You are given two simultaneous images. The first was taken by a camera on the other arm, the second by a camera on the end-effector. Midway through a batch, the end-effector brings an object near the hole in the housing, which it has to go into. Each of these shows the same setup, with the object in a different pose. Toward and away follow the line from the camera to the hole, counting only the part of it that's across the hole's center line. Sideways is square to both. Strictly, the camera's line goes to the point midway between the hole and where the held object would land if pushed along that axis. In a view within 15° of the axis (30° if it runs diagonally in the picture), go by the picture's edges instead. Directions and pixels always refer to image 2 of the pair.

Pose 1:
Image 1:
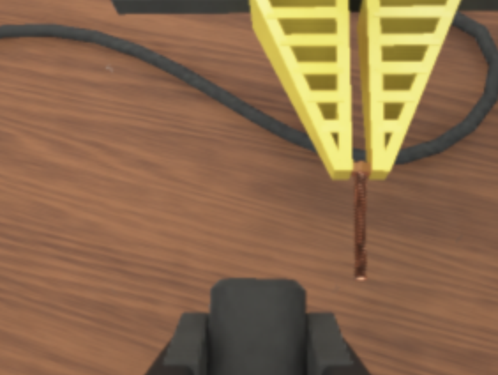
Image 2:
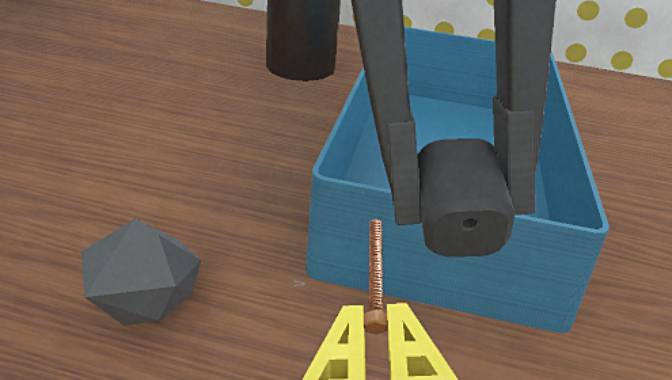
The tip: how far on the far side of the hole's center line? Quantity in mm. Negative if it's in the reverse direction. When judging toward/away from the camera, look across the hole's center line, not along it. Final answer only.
-5.0

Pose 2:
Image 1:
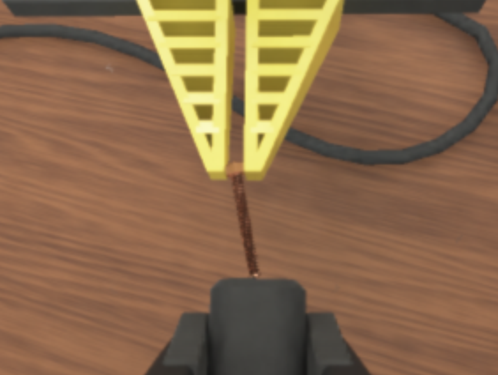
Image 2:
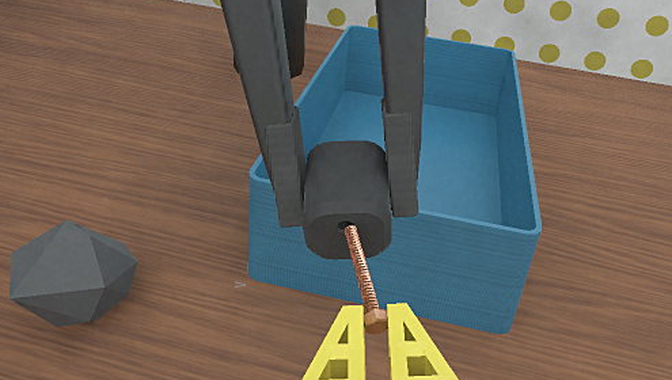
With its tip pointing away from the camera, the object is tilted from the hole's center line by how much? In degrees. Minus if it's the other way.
4
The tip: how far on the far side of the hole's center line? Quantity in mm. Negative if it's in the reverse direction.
-0.3

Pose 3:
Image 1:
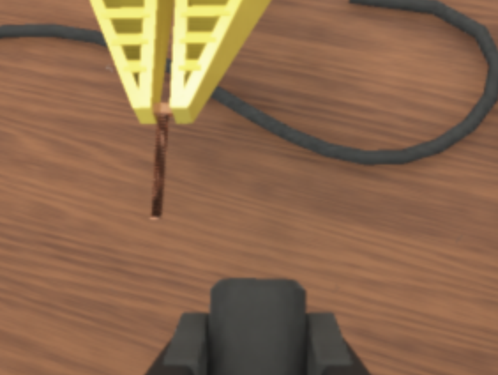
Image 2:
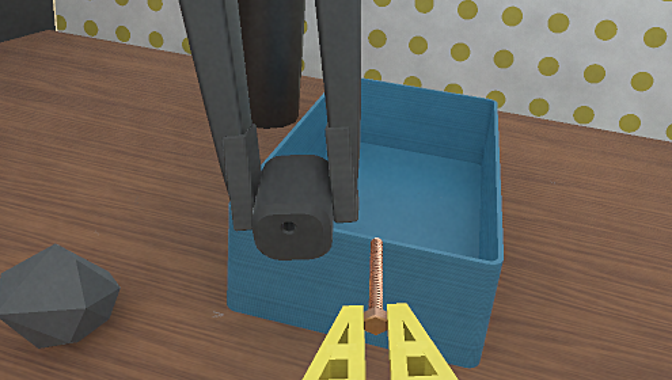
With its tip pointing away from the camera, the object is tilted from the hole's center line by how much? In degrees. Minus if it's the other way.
9
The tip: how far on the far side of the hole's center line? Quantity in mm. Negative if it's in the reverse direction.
-9.2

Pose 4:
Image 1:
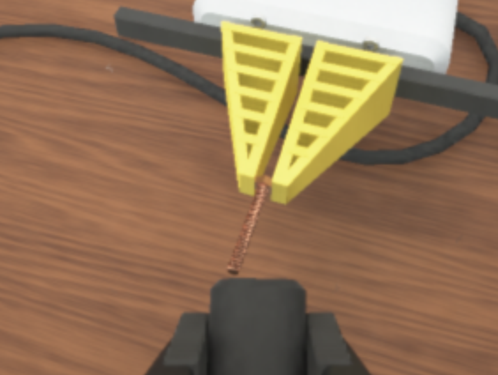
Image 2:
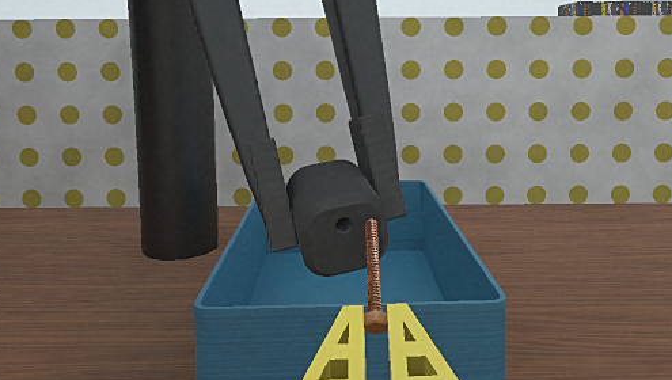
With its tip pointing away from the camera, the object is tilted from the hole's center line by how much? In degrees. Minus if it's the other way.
-15
